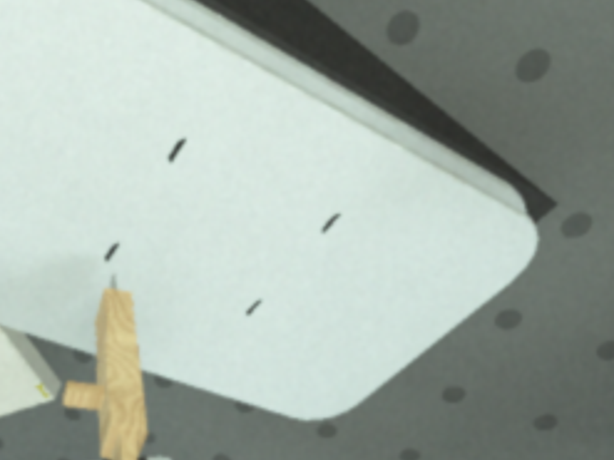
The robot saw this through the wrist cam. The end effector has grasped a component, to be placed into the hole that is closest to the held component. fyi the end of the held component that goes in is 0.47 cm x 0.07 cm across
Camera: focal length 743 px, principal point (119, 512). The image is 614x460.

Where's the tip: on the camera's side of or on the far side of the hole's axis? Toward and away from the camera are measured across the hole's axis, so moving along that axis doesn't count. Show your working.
Tip at (111, 282), hole at (111, 252)
Gap along the axis ≈ 6.6 mm
Pushed straight in, it lands at (109, 259)
Its miss has a component of 7.0 px away from the camera
Scale that way ≈ 3.85 px/mm
Offset = 7.0 / 3.85 = 1.8 mm
=> far side
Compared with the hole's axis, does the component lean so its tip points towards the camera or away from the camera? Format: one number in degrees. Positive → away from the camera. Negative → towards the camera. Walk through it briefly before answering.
Tip at (111, 282)
30 mm back along its center line: (119, 389)
If it were straight, that would be at (118, 399)
The difference has a component of 9.7 px towards the camera
At about 3.48 px/mm, that's 9.7 / 3.48 = 2.8 mm
Its rear end leans asin(2.8 / 30) = 5° that way, so its tip points away from the camera
=> 5
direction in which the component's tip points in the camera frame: [-0.06, -0.82, 0.57]
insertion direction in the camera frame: [-0.05, -0.87, 0.49]
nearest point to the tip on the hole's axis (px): (112, 275)
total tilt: 5°
